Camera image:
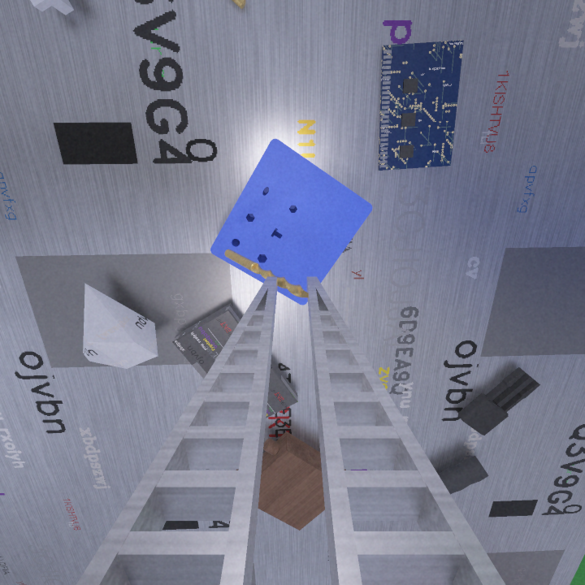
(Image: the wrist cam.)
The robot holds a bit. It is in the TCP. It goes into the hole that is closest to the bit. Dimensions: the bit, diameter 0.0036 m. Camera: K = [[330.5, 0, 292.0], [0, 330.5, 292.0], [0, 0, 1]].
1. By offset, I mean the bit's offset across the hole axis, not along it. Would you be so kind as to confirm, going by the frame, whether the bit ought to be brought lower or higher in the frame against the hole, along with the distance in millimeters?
Lower, 1.0 mm

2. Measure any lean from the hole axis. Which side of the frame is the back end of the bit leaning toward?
Right
